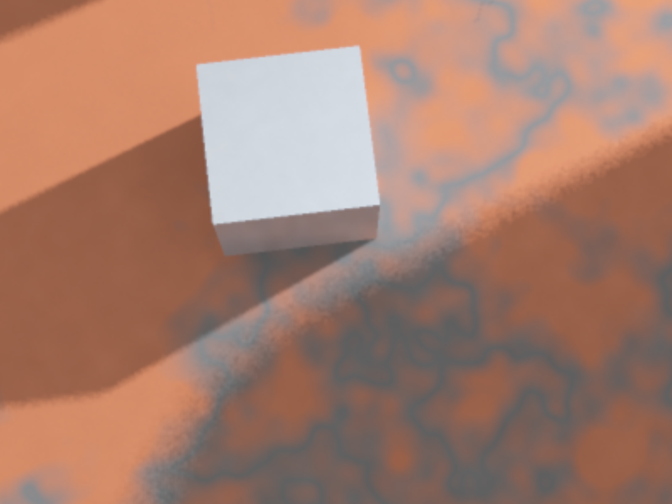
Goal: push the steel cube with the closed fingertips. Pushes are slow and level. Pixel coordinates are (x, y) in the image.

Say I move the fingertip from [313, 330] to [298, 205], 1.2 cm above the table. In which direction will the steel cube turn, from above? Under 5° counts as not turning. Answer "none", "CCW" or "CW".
none
